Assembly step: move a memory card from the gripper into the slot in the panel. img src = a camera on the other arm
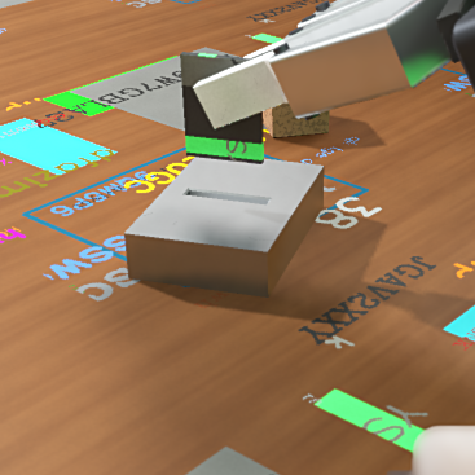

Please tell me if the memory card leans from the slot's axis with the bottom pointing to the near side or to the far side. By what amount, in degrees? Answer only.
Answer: 0 deg
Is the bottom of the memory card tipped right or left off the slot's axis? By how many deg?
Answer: 0 deg
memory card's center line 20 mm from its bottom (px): (222, 96)
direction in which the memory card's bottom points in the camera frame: [-0.02, 0.86, 0.51]
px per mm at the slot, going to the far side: 1.4
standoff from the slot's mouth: 13 mm
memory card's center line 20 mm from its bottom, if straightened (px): (222, 96)
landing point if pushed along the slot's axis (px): (226, 197)
